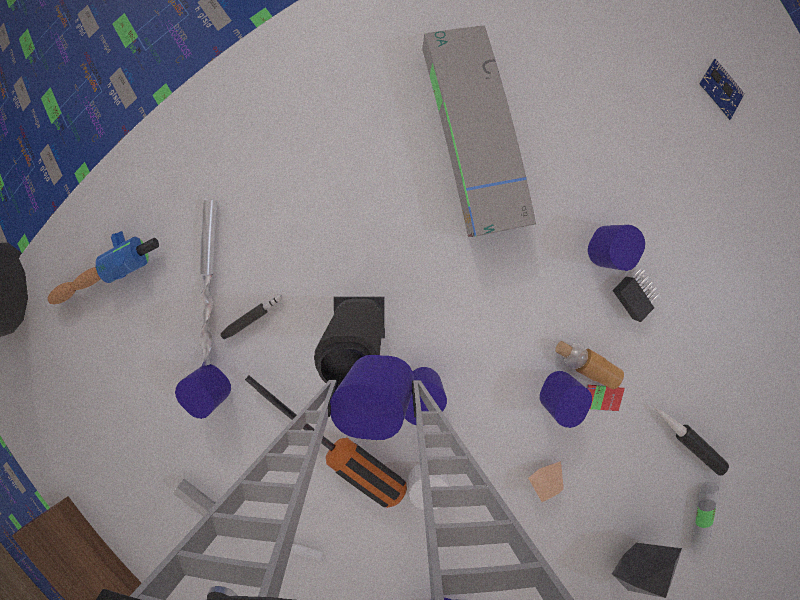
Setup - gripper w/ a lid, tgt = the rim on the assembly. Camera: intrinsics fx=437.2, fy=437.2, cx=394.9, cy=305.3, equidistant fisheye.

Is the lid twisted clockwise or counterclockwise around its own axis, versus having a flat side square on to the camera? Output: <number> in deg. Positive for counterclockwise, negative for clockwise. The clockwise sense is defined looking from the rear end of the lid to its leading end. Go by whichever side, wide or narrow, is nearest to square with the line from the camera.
+24
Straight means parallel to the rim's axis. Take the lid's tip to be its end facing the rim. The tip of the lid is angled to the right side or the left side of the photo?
It is angled to the right side.
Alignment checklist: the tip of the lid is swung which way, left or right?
right
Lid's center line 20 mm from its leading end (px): (372, 400)
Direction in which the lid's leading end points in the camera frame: [0.16, -0.24, 0.96]
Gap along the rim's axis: 2.3 mm
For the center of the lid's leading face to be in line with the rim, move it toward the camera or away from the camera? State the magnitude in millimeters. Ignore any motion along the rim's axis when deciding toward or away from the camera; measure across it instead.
0.8 mm toward
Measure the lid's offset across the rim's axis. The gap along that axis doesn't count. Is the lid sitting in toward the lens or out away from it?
out
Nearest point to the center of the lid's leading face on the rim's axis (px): (343, 370)
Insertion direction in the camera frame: [0.00, -0.23, 0.97]
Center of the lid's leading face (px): (382, 379)
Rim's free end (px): (343, 368)
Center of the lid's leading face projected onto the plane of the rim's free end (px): (382, 377)
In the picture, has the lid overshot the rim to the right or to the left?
It has overshot to the right.
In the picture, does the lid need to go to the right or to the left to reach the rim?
It needs to go to the left.
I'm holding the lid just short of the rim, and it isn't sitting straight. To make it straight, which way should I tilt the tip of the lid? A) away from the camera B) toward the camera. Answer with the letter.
A
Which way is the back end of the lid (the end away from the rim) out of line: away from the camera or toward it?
Away from the camera
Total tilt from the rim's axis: 9°
